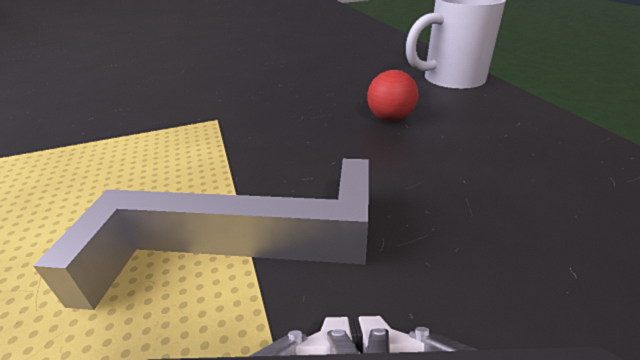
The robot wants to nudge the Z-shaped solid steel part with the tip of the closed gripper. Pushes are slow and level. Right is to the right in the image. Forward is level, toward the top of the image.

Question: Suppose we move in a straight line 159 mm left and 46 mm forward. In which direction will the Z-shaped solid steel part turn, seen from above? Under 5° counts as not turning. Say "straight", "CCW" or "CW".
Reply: CW
